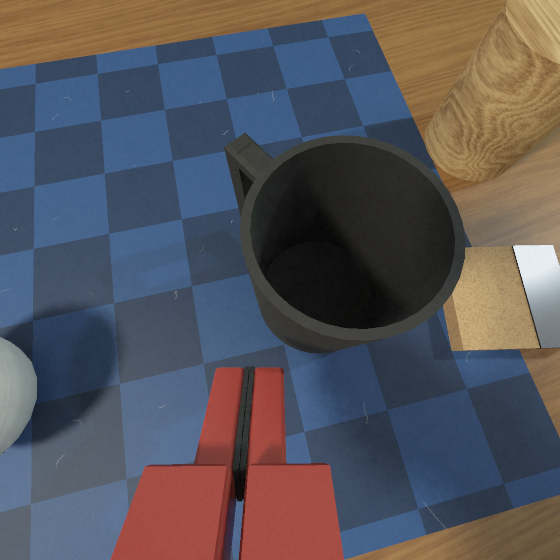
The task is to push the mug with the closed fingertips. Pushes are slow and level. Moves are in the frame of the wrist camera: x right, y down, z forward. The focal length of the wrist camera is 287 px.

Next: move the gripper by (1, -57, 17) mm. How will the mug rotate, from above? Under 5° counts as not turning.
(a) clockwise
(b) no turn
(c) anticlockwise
a
